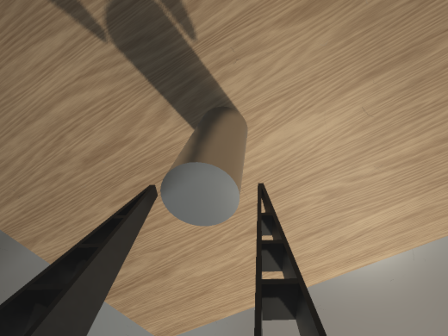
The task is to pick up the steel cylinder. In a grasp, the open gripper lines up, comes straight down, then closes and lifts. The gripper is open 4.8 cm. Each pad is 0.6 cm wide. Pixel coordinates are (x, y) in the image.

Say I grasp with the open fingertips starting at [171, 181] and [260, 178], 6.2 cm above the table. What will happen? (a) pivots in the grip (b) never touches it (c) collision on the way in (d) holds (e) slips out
d
